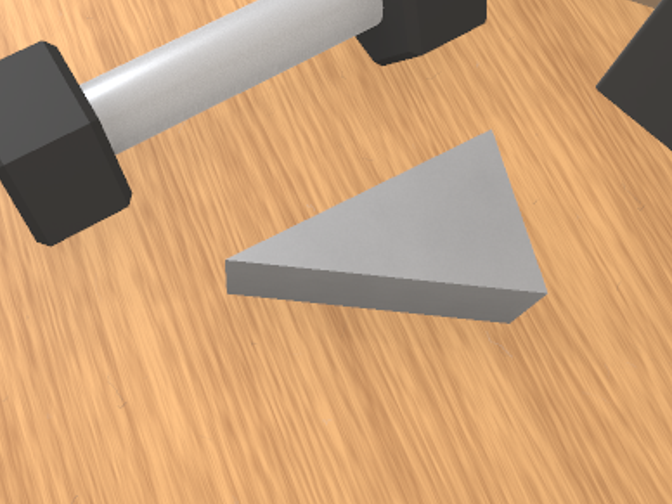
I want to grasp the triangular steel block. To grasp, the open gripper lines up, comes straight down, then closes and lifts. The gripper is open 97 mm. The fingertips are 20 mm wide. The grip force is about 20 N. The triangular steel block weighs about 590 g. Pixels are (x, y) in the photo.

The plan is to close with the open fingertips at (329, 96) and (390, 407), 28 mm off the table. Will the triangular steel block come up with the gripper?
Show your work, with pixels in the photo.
Way in: clear.
The fingers overlap it by 5 mm from their tips.
Width at the pads: 29 mm
Once gripped, the pads press on it about 15° from head-on.
Weight: about 590 g
Center of mass: (410, 244), 18 mm horizontally from the middle of where it's gripped
The pads can hold that.
Answer: Yes.
